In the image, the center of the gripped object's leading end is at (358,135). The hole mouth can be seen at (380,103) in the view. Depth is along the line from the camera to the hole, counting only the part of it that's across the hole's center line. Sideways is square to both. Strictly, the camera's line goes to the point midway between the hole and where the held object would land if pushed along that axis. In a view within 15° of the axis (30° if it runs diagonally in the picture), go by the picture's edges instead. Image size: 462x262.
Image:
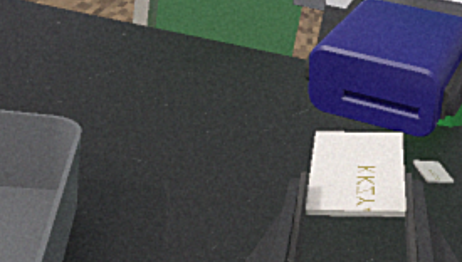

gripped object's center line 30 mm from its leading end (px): (355,207)
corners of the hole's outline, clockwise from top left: (343,91), (418,109), (417,116), (343,97)
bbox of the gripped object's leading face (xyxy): [316, 131, 401, 138]
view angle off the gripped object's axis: 36°
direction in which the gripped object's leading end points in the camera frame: [0.02, -0.57, 0.82]
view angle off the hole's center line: 36°
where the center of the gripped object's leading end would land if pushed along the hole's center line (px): (383,99)
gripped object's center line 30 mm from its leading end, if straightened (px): (313,198)
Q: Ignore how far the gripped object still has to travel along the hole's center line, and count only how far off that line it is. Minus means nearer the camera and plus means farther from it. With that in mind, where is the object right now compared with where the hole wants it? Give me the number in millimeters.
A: -2 mm
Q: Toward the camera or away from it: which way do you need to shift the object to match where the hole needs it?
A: Away
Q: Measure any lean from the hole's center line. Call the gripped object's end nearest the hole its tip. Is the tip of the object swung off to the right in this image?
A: No.
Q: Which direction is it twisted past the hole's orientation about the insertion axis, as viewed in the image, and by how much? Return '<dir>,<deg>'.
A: counterclockwise,3
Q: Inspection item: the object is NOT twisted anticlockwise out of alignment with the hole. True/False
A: False
